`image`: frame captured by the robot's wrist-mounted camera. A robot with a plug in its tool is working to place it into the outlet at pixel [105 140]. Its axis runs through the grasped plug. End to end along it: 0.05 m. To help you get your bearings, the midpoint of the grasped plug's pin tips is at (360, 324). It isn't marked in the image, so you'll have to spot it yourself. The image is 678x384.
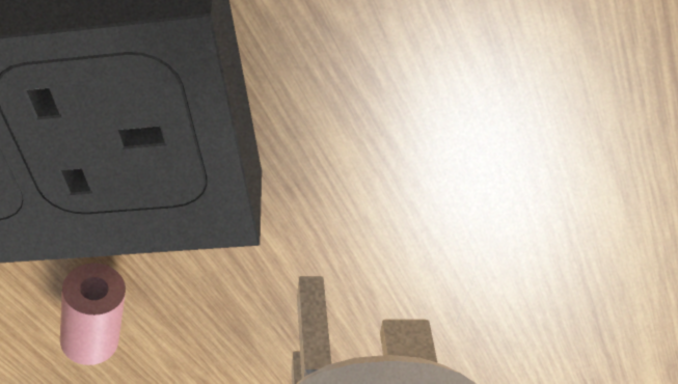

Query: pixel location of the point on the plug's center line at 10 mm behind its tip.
(367, 376)

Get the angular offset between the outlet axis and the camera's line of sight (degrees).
44.7°

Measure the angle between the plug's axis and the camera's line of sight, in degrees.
56.5°

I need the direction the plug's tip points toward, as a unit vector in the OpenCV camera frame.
[0.00, -0.68, 0.74]

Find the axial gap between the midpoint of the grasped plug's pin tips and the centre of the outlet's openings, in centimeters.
3.6 cm

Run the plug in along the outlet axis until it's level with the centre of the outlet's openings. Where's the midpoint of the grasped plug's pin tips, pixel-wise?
(348, 176)

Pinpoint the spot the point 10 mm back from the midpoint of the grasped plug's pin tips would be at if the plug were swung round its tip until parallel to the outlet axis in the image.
(365, 376)

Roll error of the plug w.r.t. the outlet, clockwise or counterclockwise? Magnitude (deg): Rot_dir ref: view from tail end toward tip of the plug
clockwise, 8.7°

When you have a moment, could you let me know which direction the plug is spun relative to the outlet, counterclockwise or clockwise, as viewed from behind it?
Clockwise

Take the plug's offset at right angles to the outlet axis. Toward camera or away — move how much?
5 mm toward the camera.
